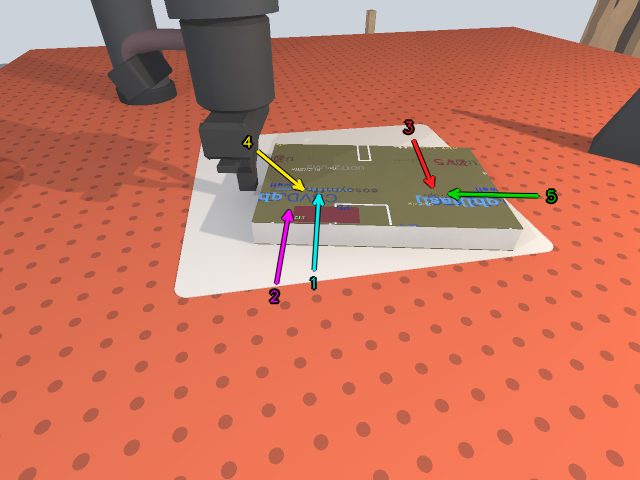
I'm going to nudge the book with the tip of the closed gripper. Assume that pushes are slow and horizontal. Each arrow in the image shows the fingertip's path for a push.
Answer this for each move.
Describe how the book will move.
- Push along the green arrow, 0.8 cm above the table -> It slides along with almost no turn.
